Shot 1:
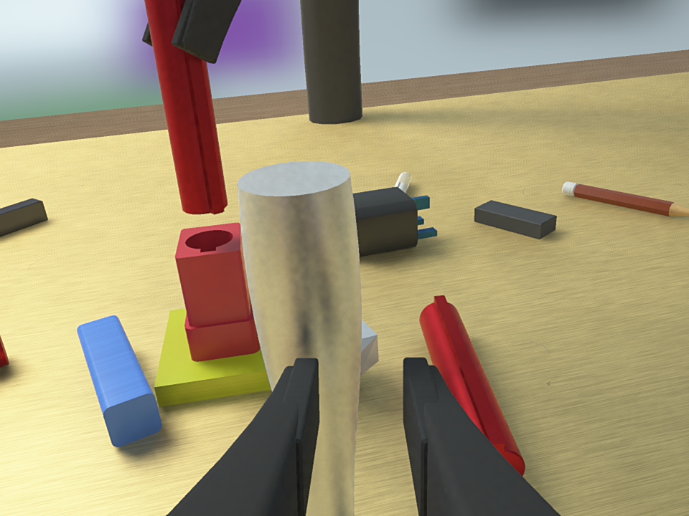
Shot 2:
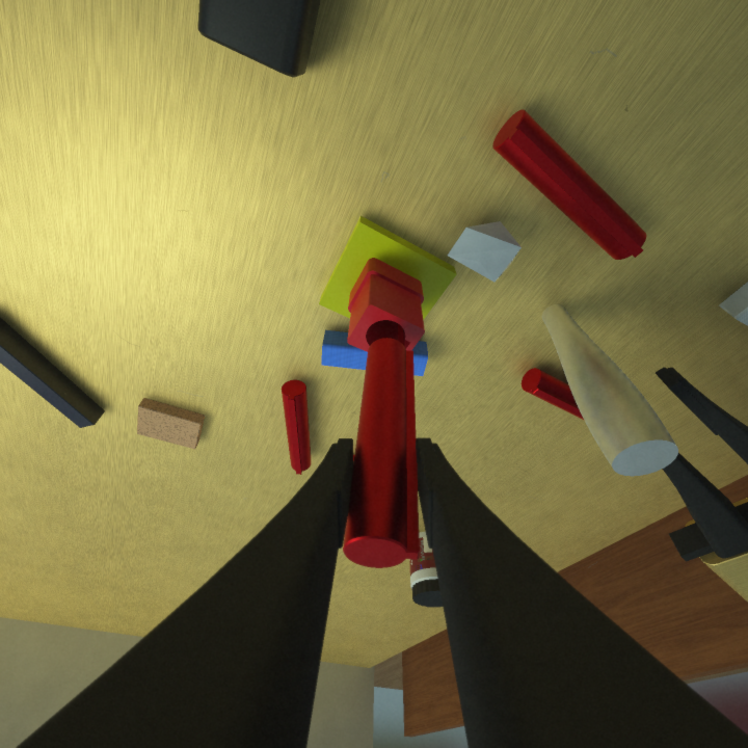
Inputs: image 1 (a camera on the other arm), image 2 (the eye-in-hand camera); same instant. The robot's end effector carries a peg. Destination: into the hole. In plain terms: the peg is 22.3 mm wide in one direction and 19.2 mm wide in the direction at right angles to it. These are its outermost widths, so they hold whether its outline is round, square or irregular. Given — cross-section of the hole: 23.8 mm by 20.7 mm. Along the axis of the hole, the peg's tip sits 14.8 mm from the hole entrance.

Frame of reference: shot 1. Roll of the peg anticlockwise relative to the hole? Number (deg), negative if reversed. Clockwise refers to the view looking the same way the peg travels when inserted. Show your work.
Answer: Across its tip, its midline runs from (185, 212) to (224, 202)
Matched to the hole, that would run from (184, 210) to (226, 205)
So it's rolled about 29° anticlockwise
Answer: 29
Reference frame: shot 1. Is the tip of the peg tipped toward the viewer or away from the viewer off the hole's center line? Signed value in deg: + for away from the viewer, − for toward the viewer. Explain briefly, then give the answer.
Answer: If it were straight, the peg would be seen about 71° from end-on
It's seen about 74° from end-on
Its rear end leans 74 - 71 = 3° away from the viewer, so its tip points toward the viewer
Answer: -3
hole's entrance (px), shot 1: (209, 239)
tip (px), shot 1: (205, 207)
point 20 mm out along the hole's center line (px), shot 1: (201, 196)
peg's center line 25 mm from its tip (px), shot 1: (195, 149)
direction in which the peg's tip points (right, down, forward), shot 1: [0.07, 0.92, 0.38]
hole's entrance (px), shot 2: (385, 336)
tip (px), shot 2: (387, 353)
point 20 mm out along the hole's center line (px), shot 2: (385, 361)
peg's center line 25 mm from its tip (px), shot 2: (385, 387)
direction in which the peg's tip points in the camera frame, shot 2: [0.06, -0.63, 0.77]
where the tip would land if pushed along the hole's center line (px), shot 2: (387, 336)
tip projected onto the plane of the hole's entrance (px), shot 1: (211, 239)
